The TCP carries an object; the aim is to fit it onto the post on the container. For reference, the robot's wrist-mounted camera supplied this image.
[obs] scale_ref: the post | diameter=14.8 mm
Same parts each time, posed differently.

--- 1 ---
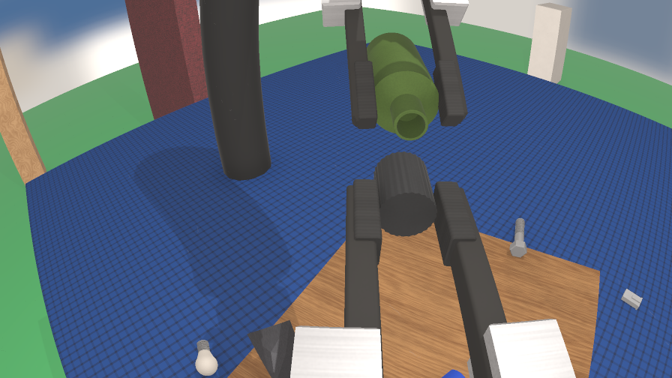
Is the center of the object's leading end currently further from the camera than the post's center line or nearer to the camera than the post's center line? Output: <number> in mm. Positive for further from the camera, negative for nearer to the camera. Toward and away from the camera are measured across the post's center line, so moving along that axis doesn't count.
7.8

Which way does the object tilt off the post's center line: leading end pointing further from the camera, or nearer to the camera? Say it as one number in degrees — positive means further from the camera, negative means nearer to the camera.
0

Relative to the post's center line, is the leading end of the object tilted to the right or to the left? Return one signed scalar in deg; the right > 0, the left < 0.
0

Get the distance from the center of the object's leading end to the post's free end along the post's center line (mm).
20.5 mm

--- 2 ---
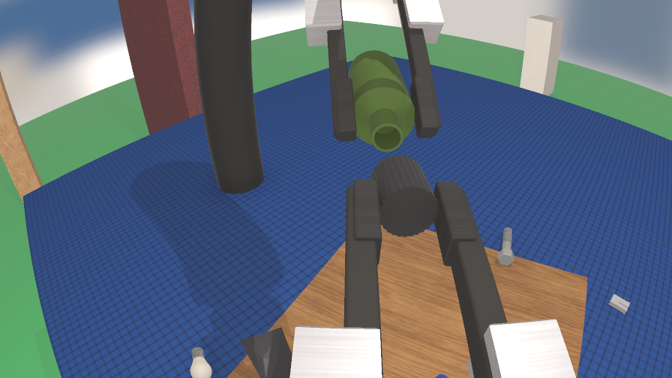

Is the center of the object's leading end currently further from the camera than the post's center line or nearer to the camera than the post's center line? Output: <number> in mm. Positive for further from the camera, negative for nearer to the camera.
1.7

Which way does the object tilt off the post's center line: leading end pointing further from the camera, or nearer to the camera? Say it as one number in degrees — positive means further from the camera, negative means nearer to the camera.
5

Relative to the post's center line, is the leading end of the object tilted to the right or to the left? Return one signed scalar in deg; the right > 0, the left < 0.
-5

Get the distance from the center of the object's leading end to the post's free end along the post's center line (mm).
29.6 mm

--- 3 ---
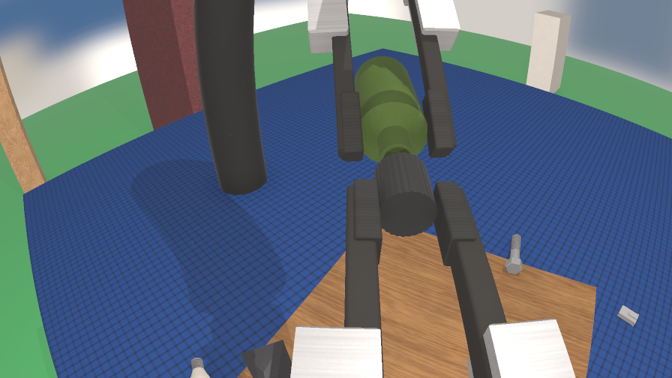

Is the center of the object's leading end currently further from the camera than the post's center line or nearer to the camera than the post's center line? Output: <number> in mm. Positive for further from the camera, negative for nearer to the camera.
0.0

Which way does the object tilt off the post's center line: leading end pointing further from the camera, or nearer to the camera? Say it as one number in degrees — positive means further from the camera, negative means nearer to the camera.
0

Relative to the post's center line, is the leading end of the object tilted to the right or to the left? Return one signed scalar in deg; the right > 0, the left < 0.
0

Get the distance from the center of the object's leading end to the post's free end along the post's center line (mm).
10.2 mm

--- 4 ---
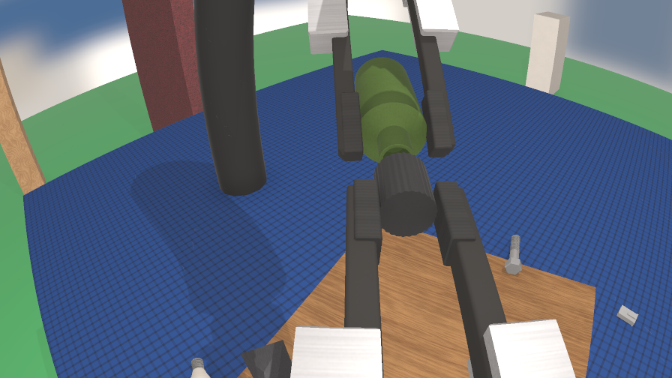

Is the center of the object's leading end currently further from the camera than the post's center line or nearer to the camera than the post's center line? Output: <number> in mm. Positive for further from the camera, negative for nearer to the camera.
-0.5

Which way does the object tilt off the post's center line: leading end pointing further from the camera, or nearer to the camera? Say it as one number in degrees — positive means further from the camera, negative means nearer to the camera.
0

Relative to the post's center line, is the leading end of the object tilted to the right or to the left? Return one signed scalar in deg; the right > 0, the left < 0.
0

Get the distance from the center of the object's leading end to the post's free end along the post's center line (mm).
11.7 mm

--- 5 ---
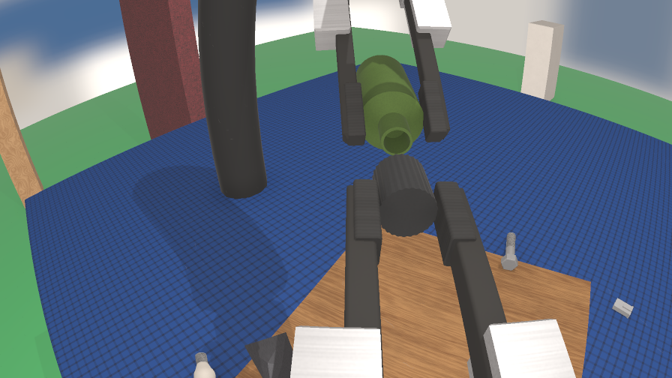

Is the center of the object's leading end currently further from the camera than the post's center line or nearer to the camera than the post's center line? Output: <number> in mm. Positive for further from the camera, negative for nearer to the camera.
-0.8

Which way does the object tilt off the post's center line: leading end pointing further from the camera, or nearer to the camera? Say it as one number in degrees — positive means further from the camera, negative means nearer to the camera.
3

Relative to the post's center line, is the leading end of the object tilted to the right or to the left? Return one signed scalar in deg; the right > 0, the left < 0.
-2

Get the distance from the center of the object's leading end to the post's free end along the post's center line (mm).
28.6 mm

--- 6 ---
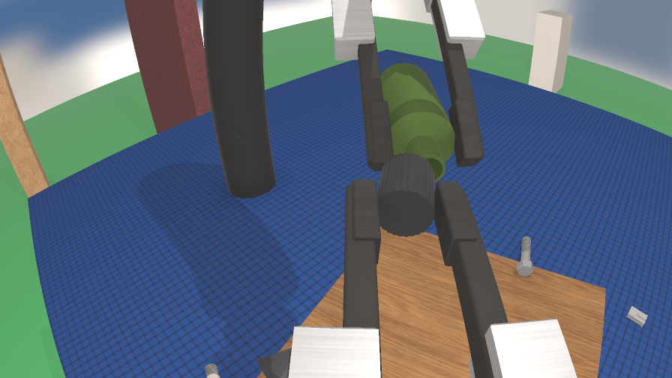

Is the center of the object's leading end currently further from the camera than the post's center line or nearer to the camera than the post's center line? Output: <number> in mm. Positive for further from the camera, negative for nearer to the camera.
-5.4

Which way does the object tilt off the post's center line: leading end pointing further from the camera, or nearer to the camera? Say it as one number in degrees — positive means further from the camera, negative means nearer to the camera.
4

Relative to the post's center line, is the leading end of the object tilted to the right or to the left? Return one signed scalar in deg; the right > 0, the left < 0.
9

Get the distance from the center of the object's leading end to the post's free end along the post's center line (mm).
7.3 mm

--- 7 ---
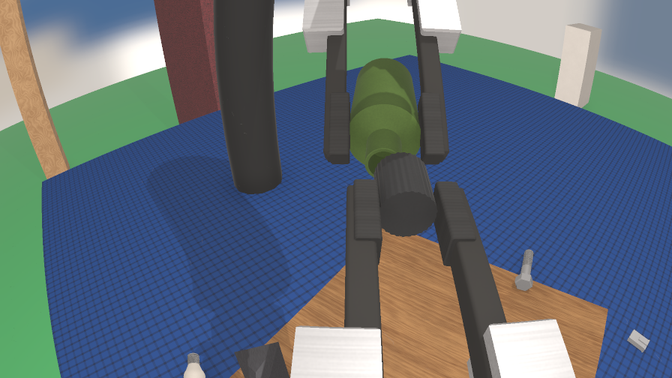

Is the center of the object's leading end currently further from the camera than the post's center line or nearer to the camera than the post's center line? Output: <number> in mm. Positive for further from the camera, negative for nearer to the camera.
2.8

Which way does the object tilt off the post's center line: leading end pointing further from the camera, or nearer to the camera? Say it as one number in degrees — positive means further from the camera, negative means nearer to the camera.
-1

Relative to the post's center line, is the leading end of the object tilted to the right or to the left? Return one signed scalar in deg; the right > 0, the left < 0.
-5

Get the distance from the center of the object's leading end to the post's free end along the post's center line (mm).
2.9 mm
